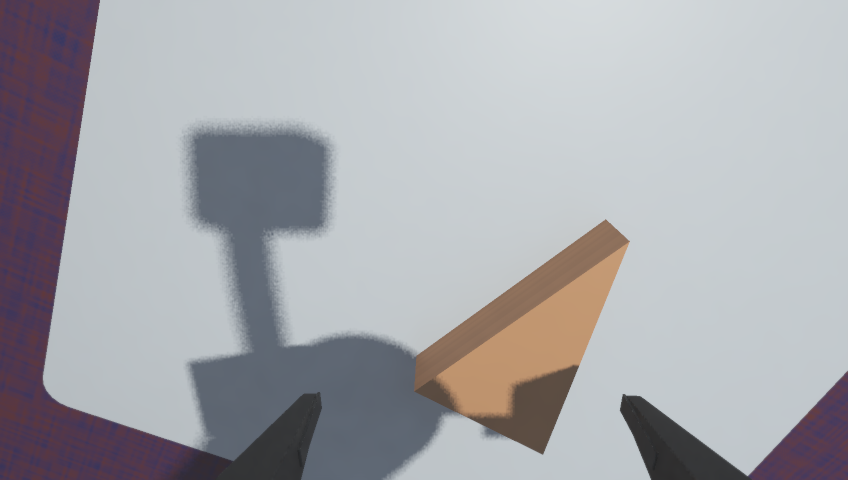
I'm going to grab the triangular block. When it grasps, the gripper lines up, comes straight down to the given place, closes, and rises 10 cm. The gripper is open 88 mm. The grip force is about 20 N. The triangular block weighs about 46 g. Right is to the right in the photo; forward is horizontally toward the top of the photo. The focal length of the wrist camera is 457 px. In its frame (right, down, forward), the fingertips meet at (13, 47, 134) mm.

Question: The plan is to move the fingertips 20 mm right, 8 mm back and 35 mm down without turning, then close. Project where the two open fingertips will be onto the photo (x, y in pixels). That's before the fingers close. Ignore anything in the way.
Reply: (397, 353) and (635, 355)

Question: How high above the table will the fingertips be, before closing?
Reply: 10 mm

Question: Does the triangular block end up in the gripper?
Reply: Yes.

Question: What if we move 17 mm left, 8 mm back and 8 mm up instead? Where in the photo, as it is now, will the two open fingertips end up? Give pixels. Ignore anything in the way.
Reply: (258, 441) and (567, 444)
